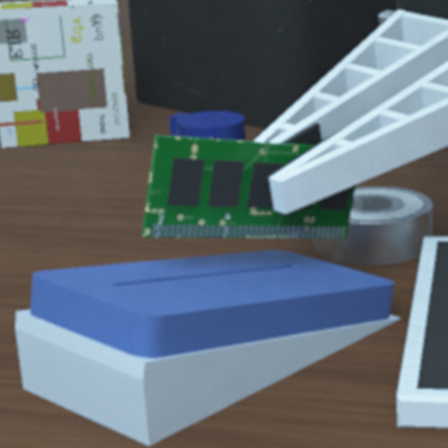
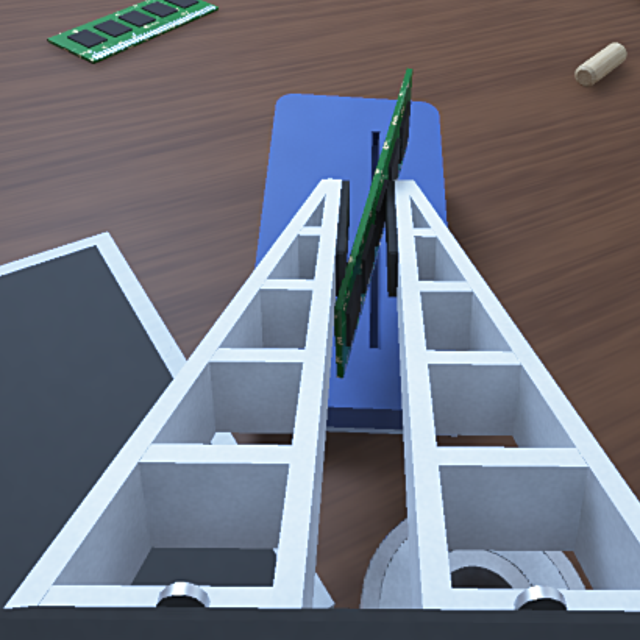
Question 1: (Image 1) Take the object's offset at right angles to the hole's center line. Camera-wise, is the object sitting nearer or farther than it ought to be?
farther
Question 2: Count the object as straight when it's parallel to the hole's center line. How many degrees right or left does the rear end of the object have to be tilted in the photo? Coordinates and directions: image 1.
3° left.
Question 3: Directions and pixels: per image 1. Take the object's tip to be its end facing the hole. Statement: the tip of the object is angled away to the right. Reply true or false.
false
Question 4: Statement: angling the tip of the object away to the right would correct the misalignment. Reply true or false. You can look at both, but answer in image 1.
true
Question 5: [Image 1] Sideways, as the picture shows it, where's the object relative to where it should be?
Too far right
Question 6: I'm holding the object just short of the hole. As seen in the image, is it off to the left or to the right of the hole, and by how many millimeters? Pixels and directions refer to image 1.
To the right, 10.8 mm
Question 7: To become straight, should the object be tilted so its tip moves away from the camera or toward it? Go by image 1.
It should be tilted so its tip moves toward the camera.
